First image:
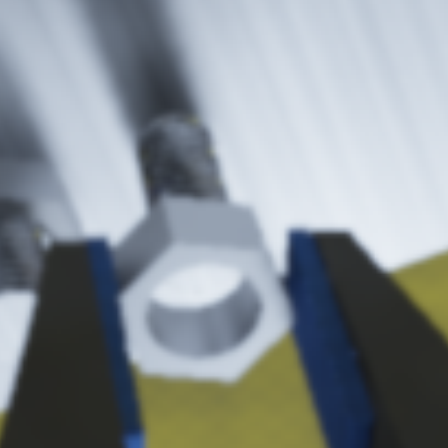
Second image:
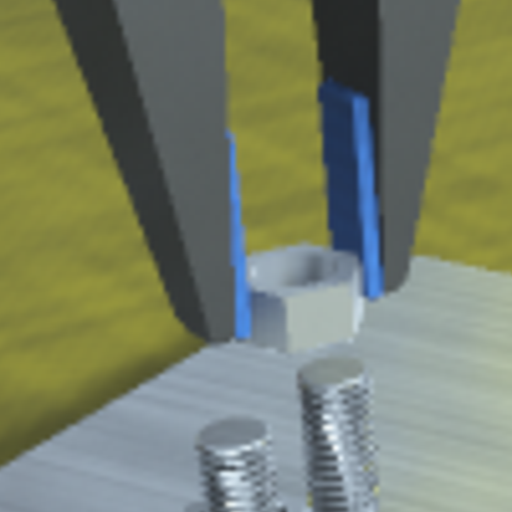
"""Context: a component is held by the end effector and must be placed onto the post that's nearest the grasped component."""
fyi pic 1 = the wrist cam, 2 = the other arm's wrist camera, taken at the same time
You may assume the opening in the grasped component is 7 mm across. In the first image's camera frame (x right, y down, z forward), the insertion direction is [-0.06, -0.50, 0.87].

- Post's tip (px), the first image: (202,258)
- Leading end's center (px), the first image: (191,261)
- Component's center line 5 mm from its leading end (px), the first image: (203,312)
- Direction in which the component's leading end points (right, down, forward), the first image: [-0.06, -0.50, 0.87]
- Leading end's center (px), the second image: (300,327)
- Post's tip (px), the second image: (333,370)
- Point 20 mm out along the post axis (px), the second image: (313,138)
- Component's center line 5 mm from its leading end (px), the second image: (295,270)
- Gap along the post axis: 3 mm
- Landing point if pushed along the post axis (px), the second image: (303,365)
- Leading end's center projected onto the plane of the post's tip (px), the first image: (183,229)
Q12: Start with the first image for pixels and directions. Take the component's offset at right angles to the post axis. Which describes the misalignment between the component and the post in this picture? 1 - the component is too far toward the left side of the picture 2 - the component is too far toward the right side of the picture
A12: 1
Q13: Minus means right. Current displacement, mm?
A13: 1 mm
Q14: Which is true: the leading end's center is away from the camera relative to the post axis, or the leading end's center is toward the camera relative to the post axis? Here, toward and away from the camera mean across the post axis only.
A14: Toward
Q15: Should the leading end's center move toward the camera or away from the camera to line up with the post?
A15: Away
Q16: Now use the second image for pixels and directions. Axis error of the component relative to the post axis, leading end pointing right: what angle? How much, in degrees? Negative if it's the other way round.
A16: 0
